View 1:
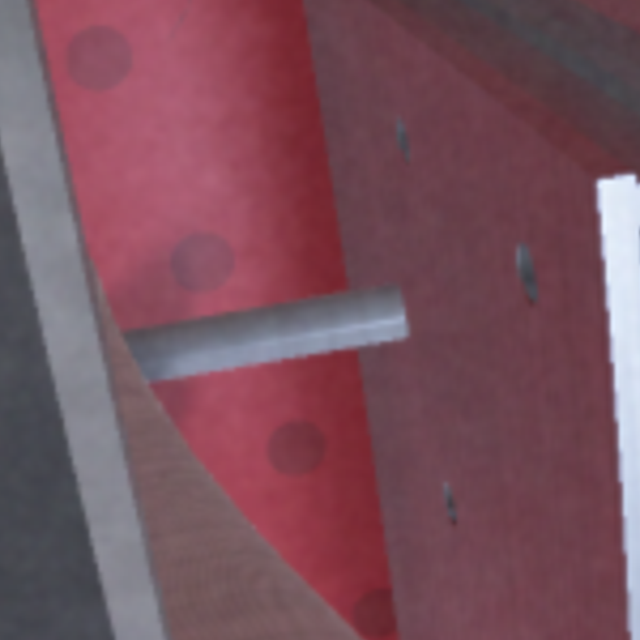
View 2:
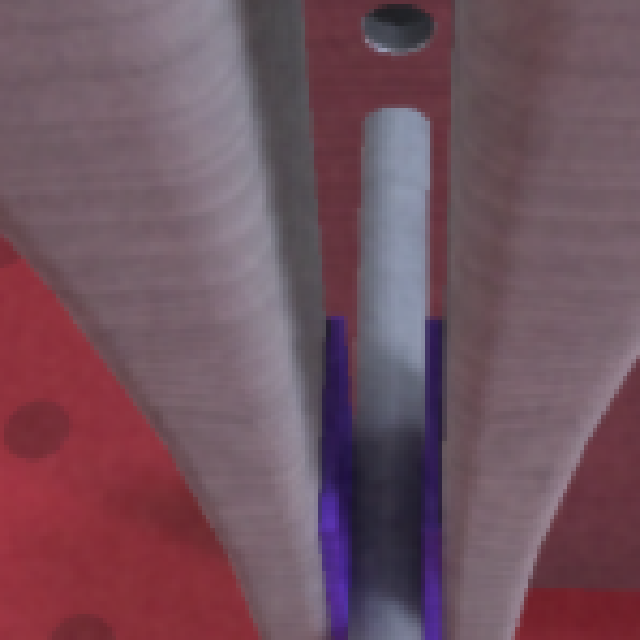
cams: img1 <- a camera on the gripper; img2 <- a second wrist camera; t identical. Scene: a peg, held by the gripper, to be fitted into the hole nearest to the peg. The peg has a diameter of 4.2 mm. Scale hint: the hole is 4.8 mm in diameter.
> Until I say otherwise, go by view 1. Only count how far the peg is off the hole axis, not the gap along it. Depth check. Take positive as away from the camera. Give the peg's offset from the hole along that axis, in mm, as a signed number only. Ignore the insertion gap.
-1.5
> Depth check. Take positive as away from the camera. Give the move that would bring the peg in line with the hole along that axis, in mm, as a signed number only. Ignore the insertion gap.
+1.5
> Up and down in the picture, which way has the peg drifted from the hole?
Down
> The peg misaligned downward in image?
Yes
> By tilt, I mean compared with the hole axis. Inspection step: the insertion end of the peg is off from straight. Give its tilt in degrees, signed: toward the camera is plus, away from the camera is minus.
4°
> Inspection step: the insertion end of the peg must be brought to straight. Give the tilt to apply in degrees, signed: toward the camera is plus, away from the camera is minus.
-4°
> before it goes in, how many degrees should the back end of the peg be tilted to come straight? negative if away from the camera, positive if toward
+4°
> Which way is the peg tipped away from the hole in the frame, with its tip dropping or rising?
dropping
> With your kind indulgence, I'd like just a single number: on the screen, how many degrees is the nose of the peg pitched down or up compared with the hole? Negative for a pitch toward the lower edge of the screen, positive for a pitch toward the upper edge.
-2°
